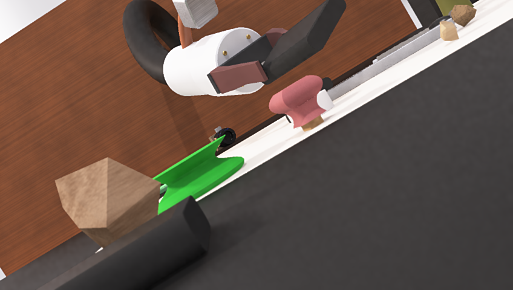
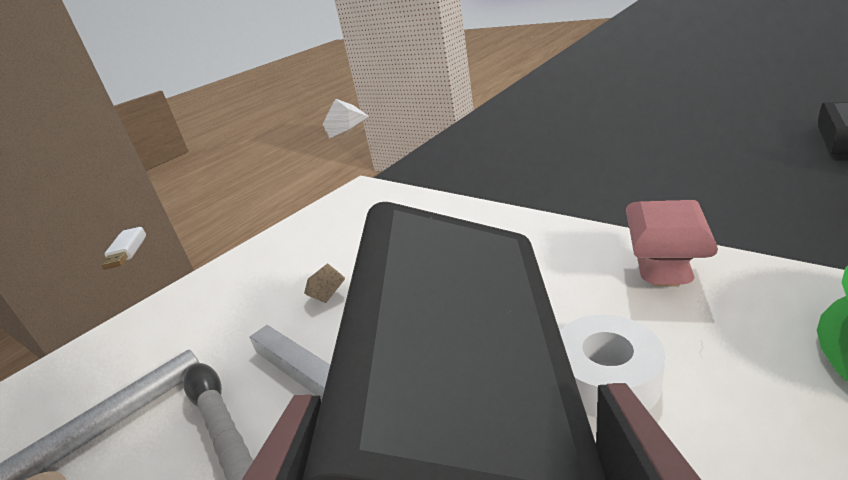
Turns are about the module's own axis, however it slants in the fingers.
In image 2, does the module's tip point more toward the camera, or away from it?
Away
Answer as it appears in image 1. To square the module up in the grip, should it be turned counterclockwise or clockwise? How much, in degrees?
Clockwise, 19°
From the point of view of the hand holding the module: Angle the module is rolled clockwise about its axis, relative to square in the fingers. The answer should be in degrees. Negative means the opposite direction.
19
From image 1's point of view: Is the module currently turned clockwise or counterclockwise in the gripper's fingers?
Counterclockwise
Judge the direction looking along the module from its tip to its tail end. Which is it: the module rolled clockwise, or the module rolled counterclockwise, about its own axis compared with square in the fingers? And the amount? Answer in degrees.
Counterclockwise, 19°
